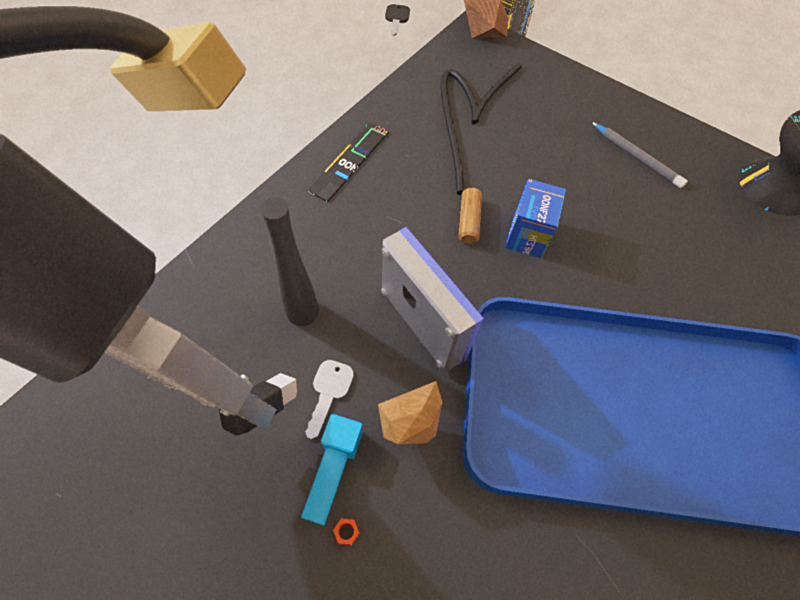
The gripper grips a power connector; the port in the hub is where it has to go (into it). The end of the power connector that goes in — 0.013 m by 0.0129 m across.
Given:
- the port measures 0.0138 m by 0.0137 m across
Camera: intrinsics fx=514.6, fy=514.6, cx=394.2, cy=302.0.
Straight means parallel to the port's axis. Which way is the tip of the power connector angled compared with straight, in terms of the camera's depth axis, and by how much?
Away from the camera, 32°

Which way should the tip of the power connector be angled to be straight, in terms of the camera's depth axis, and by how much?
Toward the camera, 32°

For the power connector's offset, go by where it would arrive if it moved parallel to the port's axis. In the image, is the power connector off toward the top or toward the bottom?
Bottom

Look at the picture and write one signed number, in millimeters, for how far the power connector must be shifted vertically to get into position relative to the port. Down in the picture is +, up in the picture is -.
-8.4 mm

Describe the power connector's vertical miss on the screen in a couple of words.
Too far down

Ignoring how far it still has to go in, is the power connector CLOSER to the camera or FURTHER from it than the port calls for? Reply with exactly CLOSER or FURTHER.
FURTHER

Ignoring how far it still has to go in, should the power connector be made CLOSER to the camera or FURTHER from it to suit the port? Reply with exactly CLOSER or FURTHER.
CLOSER

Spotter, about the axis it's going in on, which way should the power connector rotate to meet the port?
Clockwise

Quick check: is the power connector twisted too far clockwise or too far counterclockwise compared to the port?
counterclockwise

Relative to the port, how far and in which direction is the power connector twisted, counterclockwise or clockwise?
It's twisted 32° counterclockwise.
